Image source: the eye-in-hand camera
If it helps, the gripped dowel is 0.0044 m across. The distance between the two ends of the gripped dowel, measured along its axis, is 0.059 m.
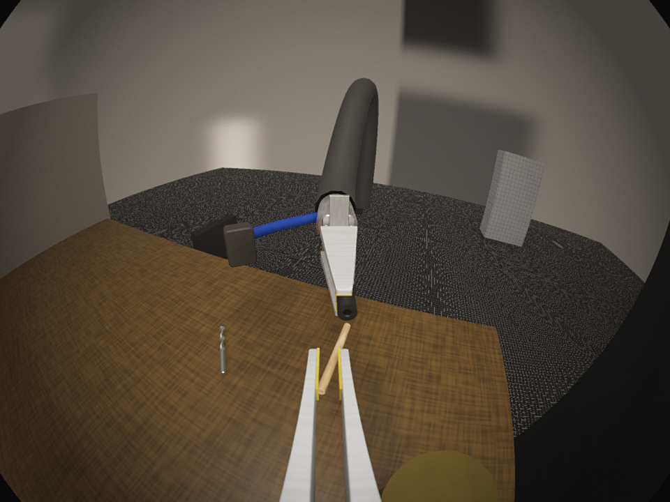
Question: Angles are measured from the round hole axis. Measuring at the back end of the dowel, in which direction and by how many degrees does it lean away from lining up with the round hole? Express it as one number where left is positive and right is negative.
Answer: +15°

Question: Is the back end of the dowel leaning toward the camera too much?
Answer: Yes

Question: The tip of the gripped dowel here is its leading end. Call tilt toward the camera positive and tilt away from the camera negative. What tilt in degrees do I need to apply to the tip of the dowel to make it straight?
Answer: +10°

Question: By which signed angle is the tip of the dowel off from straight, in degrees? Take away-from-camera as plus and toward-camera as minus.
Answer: +10°

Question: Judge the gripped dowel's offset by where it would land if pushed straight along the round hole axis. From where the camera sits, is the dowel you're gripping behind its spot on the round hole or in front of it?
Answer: Behind
